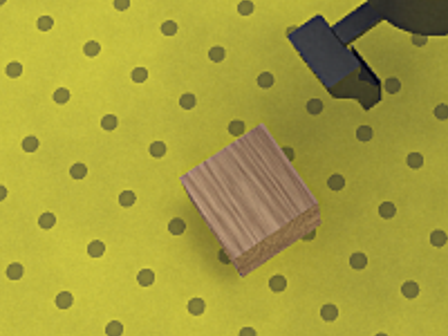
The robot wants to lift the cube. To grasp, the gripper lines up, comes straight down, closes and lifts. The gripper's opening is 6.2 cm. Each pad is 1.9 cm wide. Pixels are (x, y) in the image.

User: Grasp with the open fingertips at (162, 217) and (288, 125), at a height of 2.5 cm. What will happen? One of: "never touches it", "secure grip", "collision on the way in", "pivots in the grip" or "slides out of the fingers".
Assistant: secure grip
